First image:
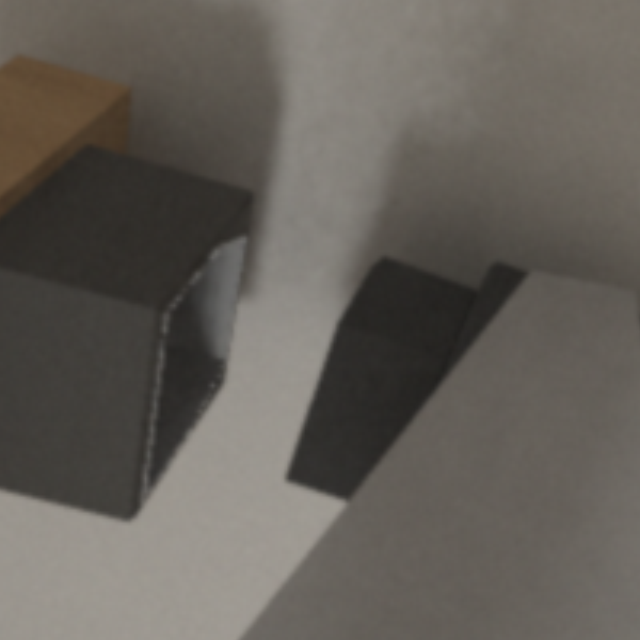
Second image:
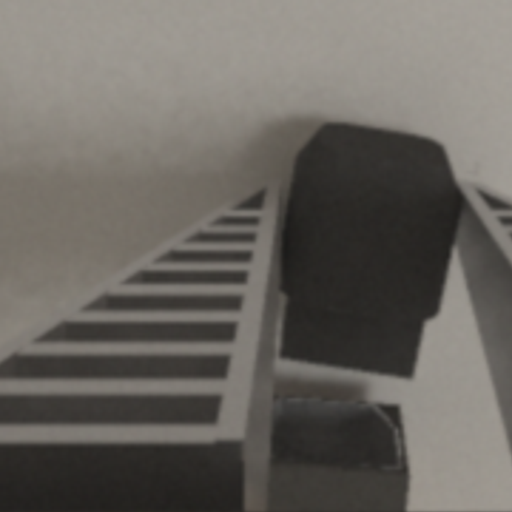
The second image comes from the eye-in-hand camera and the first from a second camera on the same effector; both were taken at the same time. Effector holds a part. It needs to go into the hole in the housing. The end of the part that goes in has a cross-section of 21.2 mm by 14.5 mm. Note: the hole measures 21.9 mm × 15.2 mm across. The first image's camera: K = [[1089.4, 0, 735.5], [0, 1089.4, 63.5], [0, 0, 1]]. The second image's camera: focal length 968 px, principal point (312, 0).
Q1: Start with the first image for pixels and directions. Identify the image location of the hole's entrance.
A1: (197, 352)

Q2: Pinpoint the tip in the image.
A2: (338, 353)

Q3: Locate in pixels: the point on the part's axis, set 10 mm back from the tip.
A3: (434, 387)

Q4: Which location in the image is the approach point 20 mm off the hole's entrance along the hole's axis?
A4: (409, 409)

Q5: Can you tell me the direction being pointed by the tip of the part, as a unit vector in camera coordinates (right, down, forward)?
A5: [-0.92, -0.38, -0.13]

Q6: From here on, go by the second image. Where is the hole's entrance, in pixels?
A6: (327, 430)

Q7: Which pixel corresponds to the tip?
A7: (344, 345)

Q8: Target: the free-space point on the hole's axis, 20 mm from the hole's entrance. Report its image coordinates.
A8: (338, 313)

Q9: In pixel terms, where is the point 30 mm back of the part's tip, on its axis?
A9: (378, 173)

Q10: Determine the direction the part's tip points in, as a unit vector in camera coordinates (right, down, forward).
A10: [-0.17, 0.97, 0.19]

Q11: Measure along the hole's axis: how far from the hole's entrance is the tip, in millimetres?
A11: 11 mm

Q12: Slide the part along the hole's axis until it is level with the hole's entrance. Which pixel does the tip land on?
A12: (338, 406)

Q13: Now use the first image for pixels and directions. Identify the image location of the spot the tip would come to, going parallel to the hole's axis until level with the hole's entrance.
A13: (227, 323)

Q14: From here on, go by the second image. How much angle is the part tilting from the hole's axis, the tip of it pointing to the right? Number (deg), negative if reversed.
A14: -5

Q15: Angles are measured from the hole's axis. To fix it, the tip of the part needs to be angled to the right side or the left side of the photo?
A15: It needs to be angled to the right side.

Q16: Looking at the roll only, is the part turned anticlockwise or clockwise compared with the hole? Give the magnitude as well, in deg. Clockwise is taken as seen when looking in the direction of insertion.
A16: 0 deg

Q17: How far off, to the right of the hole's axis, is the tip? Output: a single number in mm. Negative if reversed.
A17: 1

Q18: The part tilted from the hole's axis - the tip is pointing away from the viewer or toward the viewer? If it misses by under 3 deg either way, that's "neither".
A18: neither

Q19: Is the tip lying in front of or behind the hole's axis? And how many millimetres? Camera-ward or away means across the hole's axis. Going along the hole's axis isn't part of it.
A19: behind, 7 mm

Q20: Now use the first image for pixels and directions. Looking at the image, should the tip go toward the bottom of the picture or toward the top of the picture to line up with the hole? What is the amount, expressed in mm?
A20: down, 3 mm

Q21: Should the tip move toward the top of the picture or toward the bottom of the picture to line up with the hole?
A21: down
